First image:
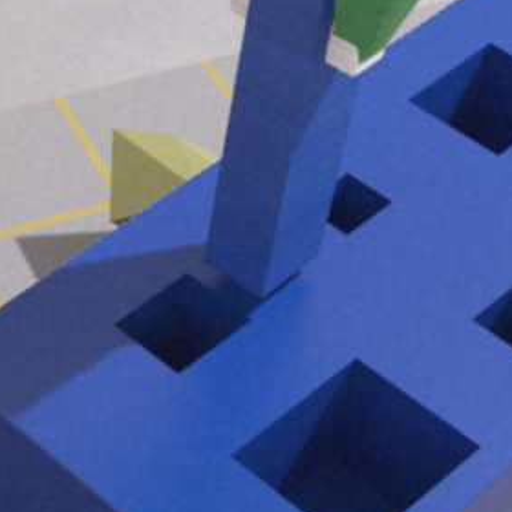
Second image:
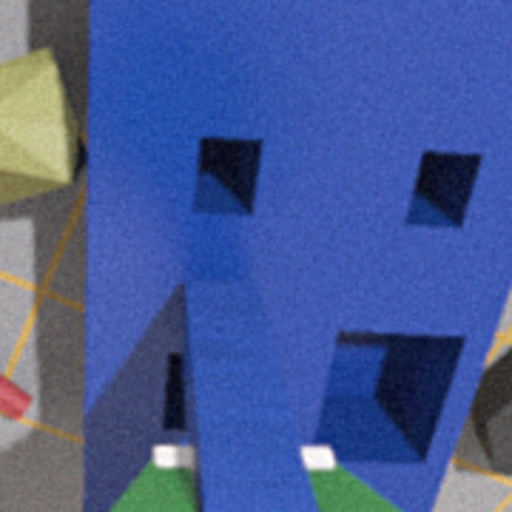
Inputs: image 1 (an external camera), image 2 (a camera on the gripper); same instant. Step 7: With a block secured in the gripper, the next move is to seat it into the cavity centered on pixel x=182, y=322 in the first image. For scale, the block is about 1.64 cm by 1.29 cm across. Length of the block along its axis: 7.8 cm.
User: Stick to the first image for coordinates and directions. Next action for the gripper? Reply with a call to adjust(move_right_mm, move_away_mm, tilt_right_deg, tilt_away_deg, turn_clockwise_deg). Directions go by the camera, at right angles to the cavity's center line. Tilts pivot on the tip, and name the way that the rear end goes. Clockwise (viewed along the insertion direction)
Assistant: adjust(-11.5, -14.5, -1, -4, 3)
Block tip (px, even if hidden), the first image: [260, 260]
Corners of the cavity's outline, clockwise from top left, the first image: [112, 324], [187, 272], [252, 319], [178, 374]
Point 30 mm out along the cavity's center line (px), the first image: [201, 196]
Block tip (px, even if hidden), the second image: [218, 321]
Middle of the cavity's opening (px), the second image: [202, 394]
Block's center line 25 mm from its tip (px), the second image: [228, 384]
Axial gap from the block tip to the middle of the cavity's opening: 3.4 mm
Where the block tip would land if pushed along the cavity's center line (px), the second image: [216, 312]
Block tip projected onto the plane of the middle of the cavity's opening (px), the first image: [258, 273]
